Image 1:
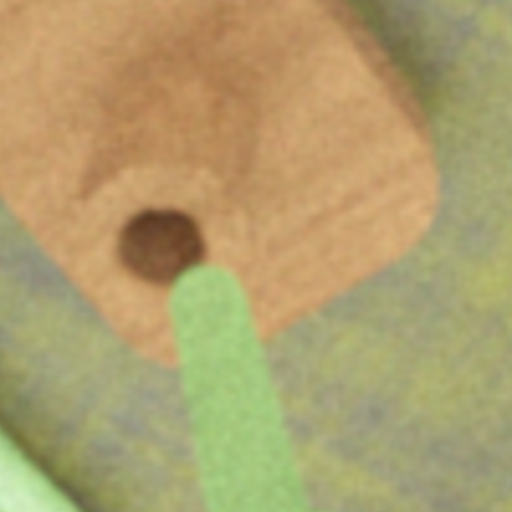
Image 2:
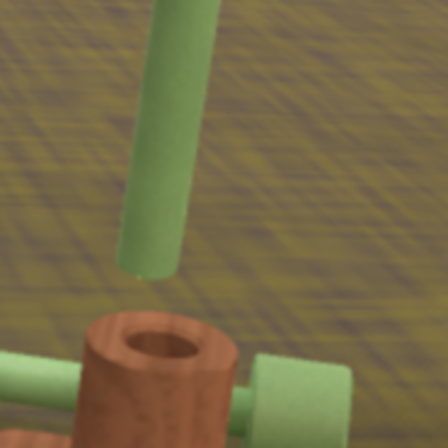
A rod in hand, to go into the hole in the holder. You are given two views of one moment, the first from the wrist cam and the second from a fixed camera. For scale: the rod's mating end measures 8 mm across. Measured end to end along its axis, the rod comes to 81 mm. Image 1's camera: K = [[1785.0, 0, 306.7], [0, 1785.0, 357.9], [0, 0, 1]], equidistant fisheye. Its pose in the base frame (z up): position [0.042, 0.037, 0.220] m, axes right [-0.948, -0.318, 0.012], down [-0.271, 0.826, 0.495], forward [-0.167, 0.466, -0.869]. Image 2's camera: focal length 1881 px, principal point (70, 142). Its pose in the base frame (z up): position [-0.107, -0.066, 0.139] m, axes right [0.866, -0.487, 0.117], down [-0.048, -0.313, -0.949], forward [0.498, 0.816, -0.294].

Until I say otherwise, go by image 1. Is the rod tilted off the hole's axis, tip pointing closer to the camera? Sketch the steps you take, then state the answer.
Tip at (207, 301)
30 mm back along its center line: (236, 423)
If it were straight, that would be at (195, 457)
The difference has a component of 35.4 px closer to the camera
At about 9.4 px/mm, that's 35.4 / 9.4 = 3.8 mm
Its tail end leans asin(3.8 / 30) = 7° that way, so its tip points farther from the camera
=> no
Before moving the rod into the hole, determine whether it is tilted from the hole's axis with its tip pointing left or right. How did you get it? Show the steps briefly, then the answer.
Tip at (207, 301)
30 mm back along its center line: (236, 423)
If it were straight, that would be at (195, 457)
The difference has a component of 37.3 px right
At about 11.12 px/mm, that's 37.3 / 11.12 = 3.4 mm
Its tail end leans asin(3.4 / 30) = 7° that way, so its tip points left
=> left
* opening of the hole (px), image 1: (162, 249)
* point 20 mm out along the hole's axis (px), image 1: (150, 337)
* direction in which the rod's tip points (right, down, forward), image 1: [-0.14, -0.39, 0.91]
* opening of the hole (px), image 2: (162, 340)
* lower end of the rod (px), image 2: (146, 263)
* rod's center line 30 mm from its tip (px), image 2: (178, 52)
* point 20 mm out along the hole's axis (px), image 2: (182, 199)
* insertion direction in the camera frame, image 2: [-0.12, 0.95, 0.29]
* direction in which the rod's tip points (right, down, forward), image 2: [-0.11, 0.89, 0.45]
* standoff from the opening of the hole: 12.1 mm
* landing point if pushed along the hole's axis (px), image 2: (134, 349)
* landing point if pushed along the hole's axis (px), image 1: (211, 250)
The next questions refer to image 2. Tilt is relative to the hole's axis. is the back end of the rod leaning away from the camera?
no
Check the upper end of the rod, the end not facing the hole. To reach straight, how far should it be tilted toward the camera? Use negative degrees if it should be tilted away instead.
-10°
